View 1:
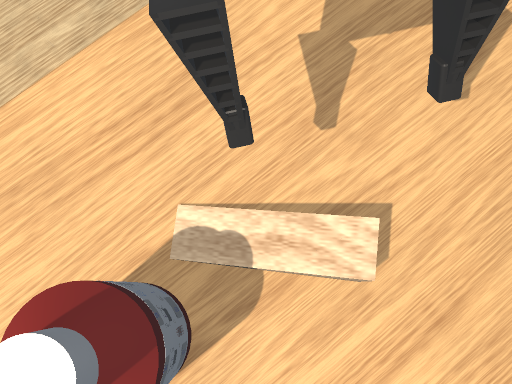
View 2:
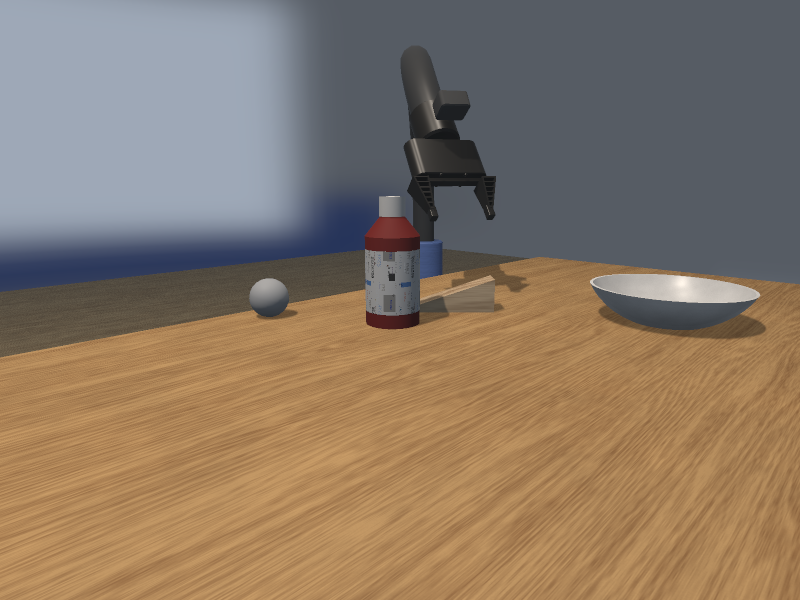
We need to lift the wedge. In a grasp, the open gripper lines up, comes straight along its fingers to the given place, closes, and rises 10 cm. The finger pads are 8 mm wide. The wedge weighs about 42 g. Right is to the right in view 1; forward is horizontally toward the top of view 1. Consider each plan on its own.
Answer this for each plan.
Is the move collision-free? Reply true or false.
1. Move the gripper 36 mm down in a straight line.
true
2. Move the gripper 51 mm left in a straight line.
true
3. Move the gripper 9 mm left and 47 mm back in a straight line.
true
